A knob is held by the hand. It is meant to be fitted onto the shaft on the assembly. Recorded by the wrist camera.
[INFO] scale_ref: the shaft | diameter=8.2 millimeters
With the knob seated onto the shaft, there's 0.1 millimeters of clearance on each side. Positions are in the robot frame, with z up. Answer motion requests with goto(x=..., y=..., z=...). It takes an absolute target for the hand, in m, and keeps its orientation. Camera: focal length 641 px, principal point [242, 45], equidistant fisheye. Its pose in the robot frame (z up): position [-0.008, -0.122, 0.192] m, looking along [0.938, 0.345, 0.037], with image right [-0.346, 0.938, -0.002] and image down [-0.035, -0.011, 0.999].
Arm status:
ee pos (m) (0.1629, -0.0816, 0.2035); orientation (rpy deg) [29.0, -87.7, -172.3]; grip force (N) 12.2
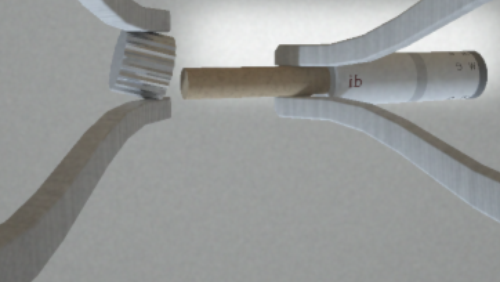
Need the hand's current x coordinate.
0.1629 m
